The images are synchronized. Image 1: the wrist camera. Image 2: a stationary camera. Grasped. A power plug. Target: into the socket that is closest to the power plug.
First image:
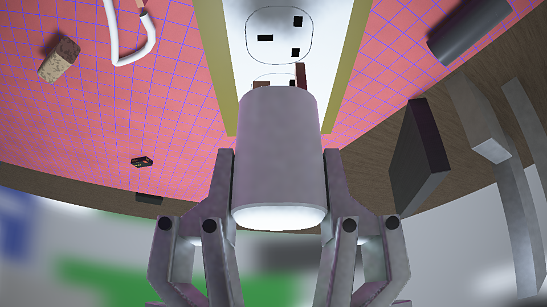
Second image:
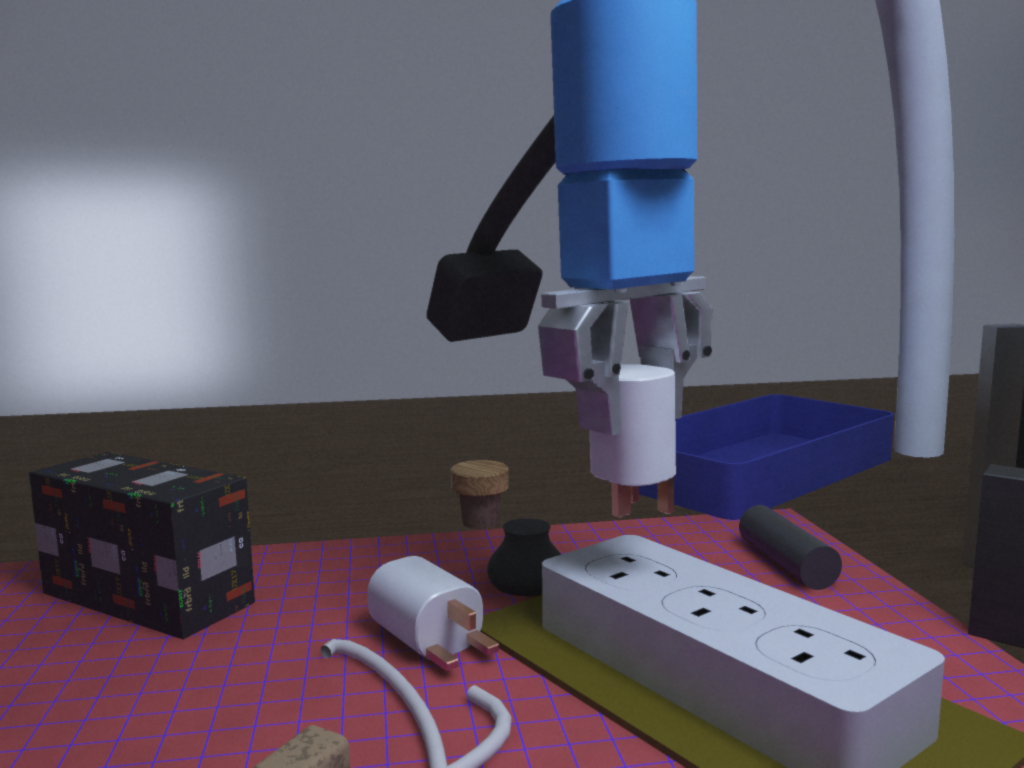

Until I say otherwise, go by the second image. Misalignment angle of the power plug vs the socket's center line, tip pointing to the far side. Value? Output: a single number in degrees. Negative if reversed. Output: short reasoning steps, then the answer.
If it were straight, the power plug would be seen about 71° from end-on
It's seen about 71° from end-on
Its back end leans 71 - 71 = 0°
Final answer: 0
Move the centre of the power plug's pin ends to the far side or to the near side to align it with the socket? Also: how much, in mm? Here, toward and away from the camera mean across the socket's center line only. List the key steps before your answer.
The second image: tip at (633, 511), socket at (630, 571)
The first image: tip at (277, 83), socket at (279, 37)
Let g be the gap along the axis, d the offset away from the second image's camera, and s the offset to the right in the second image
s ≈ 1.0 mm
In the second image it looks 27.0 mm out along the axis: 0.92 g + 0.39 d = 27.0
In the first image it looks 21.6 mm out along the axis: 0.62 g - 0.51 d + 0.6 s = 21.6
Solving: g = 30.9 mm, d = -3.6 mm
Final answer: far side, 3.6 mm
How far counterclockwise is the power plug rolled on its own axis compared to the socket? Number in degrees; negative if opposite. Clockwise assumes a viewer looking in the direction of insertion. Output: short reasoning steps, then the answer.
Across its tip, its midline runs from (615, 517) to (651, 505)
Matched to the socket, that would run from (615, 517) to (651, 505)
So it's rolled about 0°
Final answer: 0
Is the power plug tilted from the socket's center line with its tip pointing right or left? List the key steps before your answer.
Tip at (633, 511)
50 mm back along its center line: (631, 404)
If it were straight, that would be at (635, 404)
The difference has a component of 3.9 px left
At about 2.27 px/mm, that's 3.9 / 2.27 = 1.7 mm
Its back end leans asin(1.7 / 50) = 2° that way, so its tip points right
Final answer: right
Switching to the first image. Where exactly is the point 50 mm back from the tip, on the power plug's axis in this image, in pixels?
(278, 181)
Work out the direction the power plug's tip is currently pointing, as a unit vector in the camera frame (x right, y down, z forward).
[0.00, -0.88, 0.47]
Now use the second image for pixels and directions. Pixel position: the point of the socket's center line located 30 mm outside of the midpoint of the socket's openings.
(631, 510)
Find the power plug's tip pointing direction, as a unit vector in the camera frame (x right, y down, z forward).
[0.05, 0.98, 0.19]
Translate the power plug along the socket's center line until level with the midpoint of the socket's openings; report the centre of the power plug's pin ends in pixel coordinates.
(632, 574)
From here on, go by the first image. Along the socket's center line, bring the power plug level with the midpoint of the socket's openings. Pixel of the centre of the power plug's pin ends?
(275, 42)
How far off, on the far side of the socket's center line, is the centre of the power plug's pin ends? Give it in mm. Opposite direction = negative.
3.3
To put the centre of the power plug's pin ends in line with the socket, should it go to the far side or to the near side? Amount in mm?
near side, 3.3 mm
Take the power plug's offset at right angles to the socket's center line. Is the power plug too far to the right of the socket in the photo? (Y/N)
N
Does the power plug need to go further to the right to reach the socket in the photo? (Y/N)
Y
